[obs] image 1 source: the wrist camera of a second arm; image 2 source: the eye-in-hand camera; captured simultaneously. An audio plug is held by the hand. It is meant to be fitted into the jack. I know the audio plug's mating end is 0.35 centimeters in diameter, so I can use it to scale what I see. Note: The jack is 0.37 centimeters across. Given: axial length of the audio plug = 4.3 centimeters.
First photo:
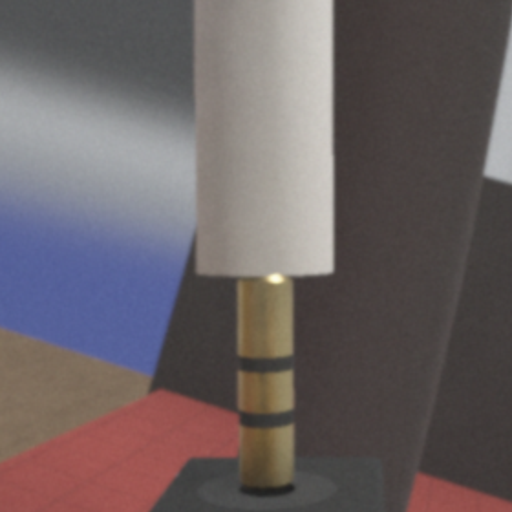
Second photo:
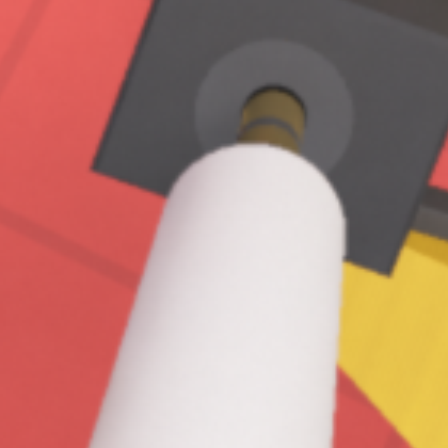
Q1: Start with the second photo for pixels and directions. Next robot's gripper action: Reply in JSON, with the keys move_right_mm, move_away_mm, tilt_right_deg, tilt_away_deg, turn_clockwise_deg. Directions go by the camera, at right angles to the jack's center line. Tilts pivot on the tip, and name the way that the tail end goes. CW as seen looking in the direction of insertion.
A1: {"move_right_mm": 0.0, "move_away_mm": 0.0, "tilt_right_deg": 0, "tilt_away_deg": 0, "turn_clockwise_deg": 0}
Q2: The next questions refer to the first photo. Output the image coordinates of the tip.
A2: (266, 487)
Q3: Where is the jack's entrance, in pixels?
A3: (267, 489)
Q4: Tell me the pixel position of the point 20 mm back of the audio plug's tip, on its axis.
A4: (264, 179)
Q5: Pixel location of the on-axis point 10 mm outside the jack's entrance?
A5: (267, 335)
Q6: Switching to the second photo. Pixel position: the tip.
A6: (273, 117)
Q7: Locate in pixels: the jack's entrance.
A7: (274, 116)
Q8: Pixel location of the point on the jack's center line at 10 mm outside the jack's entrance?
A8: (259, 192)
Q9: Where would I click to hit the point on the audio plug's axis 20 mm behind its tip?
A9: (241, 295)
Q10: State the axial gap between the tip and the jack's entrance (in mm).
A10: 0
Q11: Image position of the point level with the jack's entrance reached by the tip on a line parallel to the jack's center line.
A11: (274, 116)
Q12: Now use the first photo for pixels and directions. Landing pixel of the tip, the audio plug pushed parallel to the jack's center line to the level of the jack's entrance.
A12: (266, 489)
